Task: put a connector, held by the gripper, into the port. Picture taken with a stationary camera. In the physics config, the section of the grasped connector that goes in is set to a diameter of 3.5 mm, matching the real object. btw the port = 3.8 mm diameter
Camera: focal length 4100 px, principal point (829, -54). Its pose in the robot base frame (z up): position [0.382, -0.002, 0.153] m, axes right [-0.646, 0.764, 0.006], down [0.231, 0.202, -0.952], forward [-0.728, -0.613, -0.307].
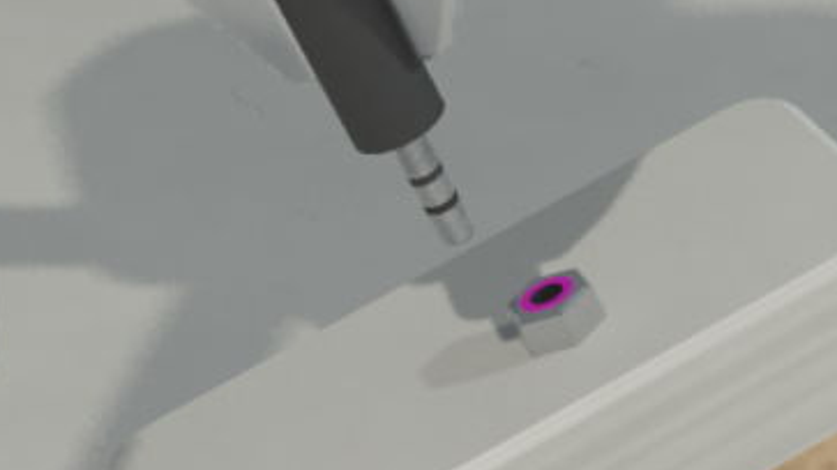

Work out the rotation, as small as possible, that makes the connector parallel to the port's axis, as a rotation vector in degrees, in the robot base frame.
[0, -3, -1]
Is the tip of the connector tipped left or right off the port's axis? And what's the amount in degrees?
right, 2 degrees
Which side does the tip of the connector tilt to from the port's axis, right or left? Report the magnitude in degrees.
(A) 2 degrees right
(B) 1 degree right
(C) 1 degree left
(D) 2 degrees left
A
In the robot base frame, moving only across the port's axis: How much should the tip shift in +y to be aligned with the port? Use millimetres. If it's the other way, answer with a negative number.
-5
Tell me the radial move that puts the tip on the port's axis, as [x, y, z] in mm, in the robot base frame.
[-9.4, -5.4, 2.4]
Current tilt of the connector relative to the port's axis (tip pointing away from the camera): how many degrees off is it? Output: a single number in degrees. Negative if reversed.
2
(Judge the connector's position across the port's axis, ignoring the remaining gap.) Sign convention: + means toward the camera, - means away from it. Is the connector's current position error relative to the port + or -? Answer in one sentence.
The error is +.
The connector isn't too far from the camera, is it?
No, it isn't.
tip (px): (460, 238)
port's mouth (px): (546, 294)
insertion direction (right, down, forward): [0.36, 0.84, 0.42]
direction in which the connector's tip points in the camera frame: [0.38, 0.81, 0.45]
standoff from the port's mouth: 15 mm
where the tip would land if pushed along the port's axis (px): (519, 358)
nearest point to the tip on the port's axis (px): (489, 175)
